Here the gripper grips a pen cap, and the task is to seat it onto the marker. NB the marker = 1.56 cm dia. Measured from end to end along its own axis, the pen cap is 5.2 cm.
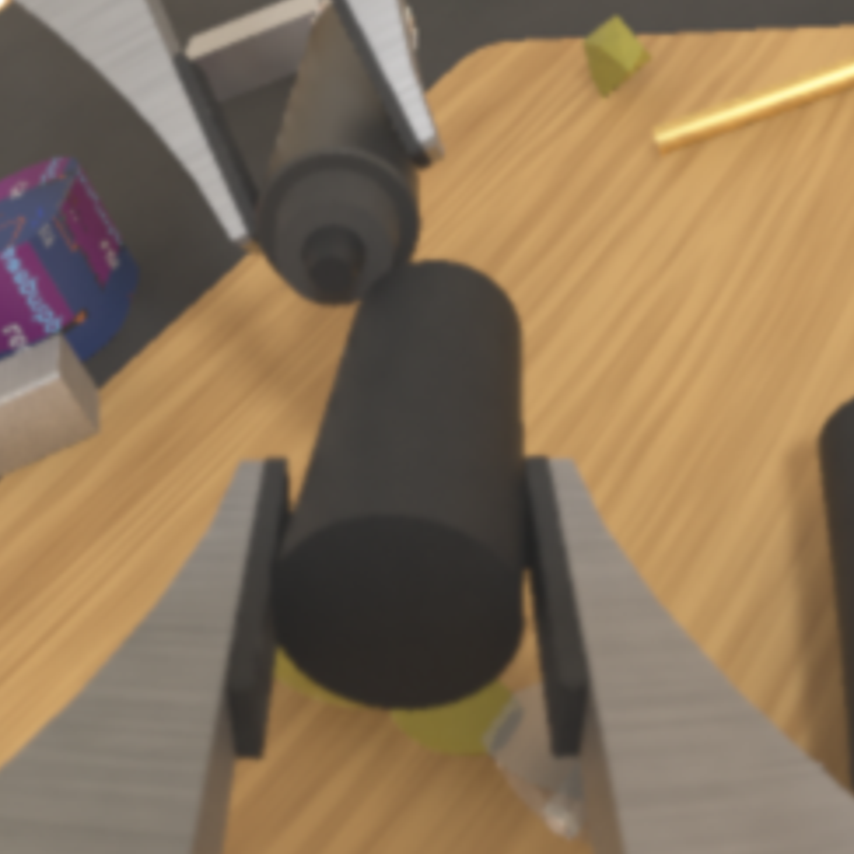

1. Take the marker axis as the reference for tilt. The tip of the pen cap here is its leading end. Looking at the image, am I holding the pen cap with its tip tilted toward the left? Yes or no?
No
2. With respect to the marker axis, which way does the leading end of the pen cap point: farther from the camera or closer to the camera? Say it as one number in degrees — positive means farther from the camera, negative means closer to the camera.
+3.0
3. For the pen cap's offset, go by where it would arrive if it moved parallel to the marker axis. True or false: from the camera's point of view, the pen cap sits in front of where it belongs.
False
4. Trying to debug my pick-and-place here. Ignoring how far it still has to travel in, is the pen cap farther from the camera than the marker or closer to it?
Farther
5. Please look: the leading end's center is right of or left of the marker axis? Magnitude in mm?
Right, 12 mm
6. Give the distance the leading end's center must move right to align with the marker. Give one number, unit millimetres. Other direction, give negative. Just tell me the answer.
-12
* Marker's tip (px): [331, 274]
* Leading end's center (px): [436, 337]
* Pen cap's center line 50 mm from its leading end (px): [398, 601]
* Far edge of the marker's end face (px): [331, 292]
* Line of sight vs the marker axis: 25.5 degrees
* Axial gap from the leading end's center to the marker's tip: 1 mm
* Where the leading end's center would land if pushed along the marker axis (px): [436, 333]
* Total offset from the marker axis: 14 mm
